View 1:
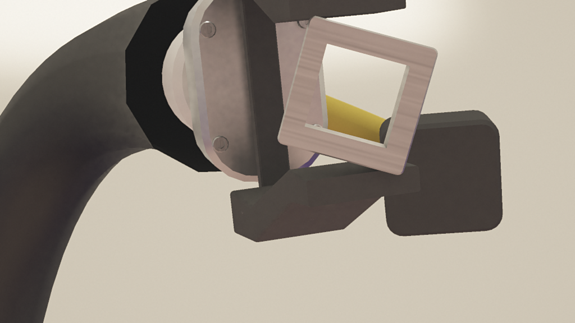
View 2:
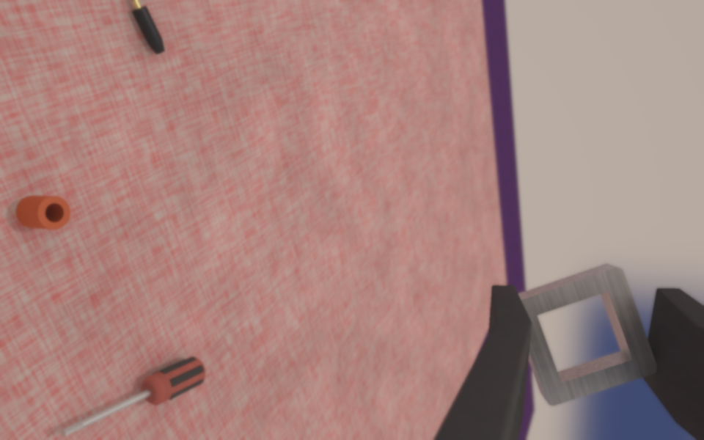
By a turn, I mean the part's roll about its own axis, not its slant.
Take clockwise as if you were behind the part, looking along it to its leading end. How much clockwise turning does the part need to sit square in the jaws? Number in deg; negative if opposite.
+20.6

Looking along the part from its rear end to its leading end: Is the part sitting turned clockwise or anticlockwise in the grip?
Anticlockwise

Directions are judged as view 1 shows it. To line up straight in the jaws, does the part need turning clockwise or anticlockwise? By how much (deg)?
Anticlockwise, 20.6°
